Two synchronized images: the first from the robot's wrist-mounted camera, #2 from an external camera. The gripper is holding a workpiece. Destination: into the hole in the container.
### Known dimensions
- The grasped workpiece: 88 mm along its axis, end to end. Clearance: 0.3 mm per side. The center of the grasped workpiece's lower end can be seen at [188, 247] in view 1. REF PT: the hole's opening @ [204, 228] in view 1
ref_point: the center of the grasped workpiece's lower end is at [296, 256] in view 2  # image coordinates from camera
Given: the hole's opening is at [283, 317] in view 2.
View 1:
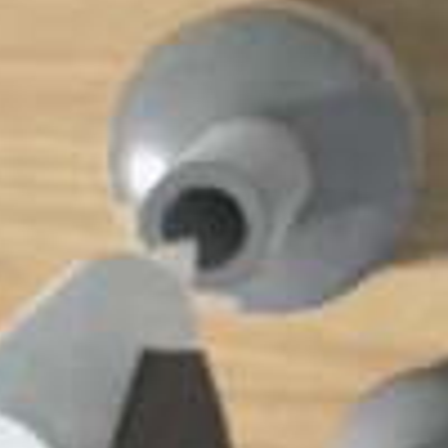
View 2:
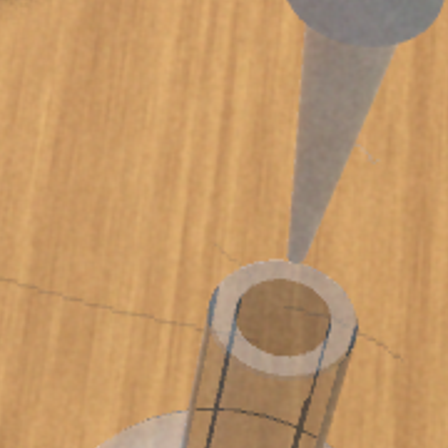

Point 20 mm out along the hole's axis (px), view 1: [173, 262]
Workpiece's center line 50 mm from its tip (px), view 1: [93, 358]
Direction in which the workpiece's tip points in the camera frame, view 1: [-0.01, -0.22, 0.97]
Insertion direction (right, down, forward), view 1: [0.00, -0.22, 0.97]
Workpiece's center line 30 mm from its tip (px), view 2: [347, 51]
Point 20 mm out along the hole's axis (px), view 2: [313, 193]
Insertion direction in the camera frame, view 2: [-0.02, 0.52, 0.86]
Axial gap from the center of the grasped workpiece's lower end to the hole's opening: 10.2 mm
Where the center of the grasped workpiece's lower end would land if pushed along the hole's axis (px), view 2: [281, 316]
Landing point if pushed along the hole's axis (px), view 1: [204, 230]
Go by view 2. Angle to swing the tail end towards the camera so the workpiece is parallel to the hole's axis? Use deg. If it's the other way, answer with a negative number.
-0.4
